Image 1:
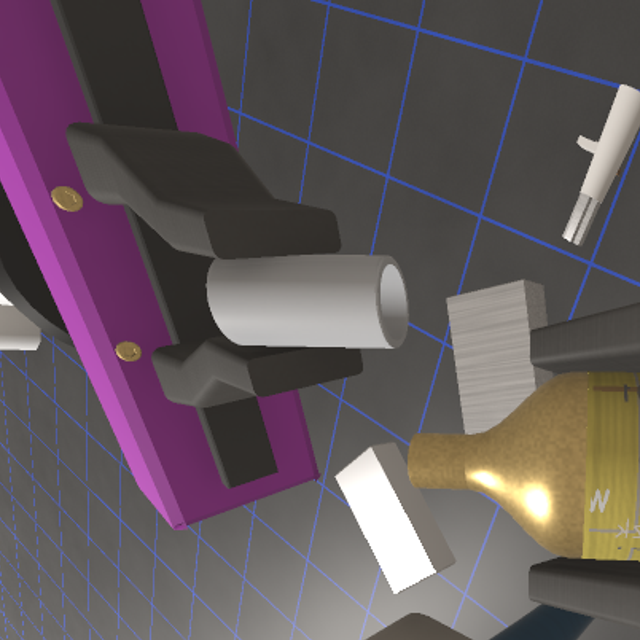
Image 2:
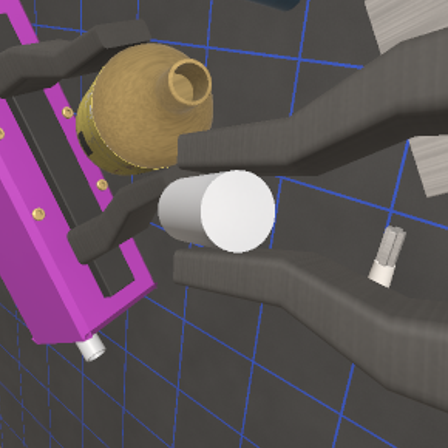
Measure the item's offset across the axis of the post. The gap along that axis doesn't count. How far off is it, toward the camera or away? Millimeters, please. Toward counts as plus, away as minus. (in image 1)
+10 mm

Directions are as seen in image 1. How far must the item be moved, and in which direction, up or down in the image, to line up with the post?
31 mm down

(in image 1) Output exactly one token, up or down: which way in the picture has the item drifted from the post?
up
